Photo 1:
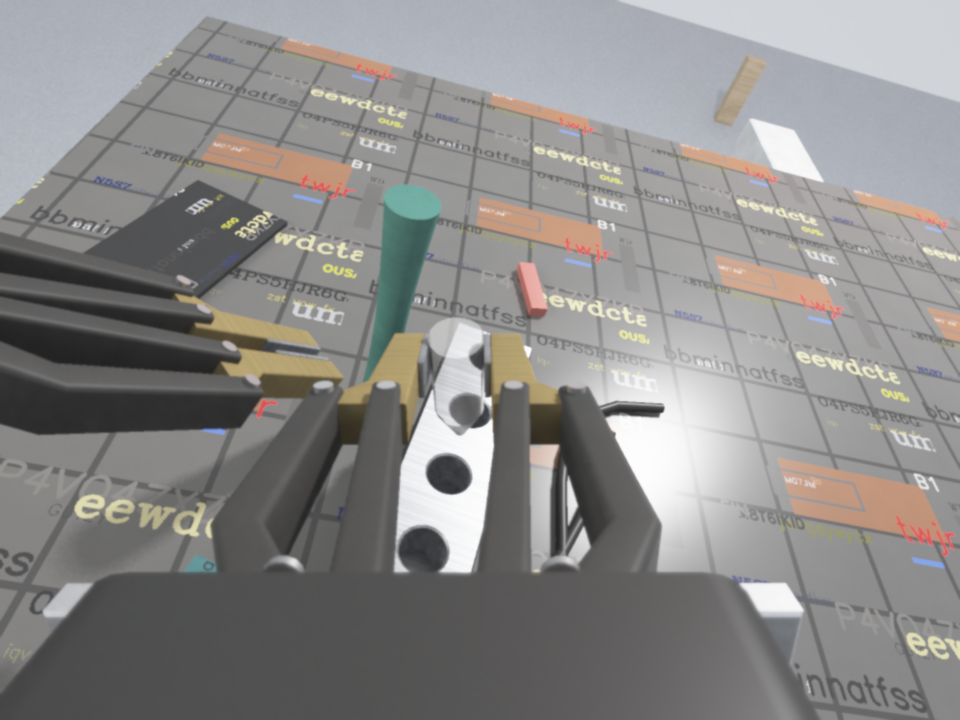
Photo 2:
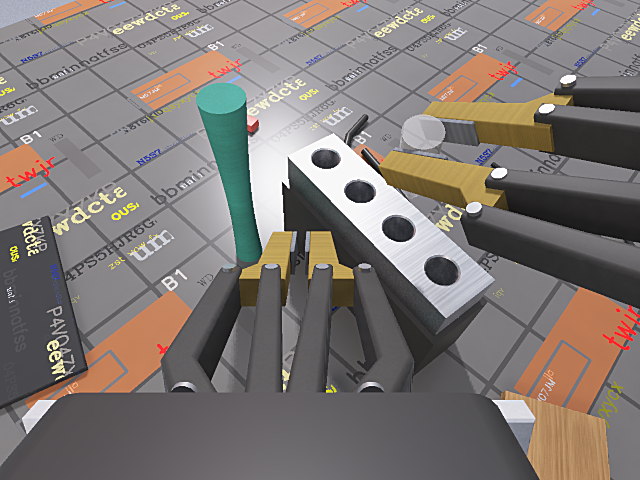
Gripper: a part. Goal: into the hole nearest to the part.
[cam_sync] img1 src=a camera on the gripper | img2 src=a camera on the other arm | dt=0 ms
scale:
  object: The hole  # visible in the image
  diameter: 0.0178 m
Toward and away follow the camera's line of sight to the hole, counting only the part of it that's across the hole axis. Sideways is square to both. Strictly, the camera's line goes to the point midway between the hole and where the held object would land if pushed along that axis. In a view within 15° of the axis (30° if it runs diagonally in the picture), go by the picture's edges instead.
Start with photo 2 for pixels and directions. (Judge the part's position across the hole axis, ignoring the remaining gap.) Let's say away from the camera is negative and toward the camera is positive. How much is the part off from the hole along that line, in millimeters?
+2.6 mm
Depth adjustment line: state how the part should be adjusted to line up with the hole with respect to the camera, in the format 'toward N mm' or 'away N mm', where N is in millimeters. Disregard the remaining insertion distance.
away 2.6 mm
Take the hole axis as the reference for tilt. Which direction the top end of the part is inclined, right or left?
It is inclined to the left.
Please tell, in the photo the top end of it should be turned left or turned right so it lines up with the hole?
right
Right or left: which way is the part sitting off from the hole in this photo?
right
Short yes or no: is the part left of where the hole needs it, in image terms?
No
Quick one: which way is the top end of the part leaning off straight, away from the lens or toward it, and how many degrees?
Toward the lens, 13°
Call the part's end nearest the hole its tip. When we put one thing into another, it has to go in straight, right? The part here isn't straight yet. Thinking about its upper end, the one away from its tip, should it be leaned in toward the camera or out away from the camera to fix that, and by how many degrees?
Out away from the camera, 13 degrees.
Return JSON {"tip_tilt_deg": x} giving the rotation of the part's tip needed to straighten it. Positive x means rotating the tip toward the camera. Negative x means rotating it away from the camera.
{"tip_tilt_deg": 13}
